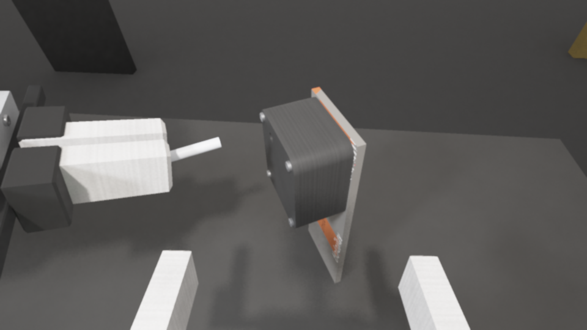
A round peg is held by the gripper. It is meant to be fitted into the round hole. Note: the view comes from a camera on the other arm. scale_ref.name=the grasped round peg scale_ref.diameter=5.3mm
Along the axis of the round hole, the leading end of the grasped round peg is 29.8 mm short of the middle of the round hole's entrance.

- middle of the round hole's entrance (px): (271, 137)
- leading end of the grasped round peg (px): (219, 142)
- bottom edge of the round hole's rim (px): (272, 142)
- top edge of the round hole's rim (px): (269, 132)
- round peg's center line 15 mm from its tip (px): (190, 150)
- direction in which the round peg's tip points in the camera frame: [0.93, -0.30, 0.20]
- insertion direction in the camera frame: [0.93, -0.28, 0.24]
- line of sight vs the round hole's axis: 79°
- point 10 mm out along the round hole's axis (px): (254, 142)
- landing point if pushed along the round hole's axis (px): (274, 127)
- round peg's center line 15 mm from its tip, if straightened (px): (190, 149)
